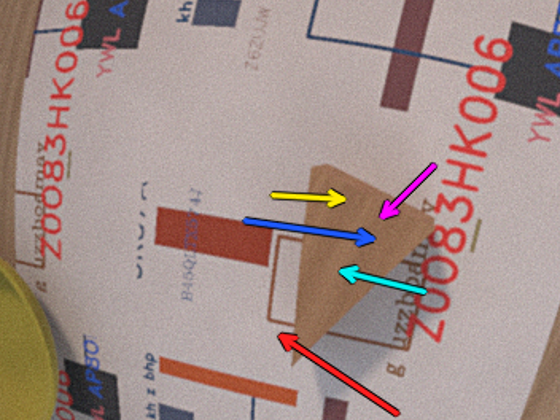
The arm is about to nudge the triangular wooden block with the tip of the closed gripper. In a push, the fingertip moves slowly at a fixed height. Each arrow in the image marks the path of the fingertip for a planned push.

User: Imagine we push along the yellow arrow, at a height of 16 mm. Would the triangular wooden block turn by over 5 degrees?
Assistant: Yes
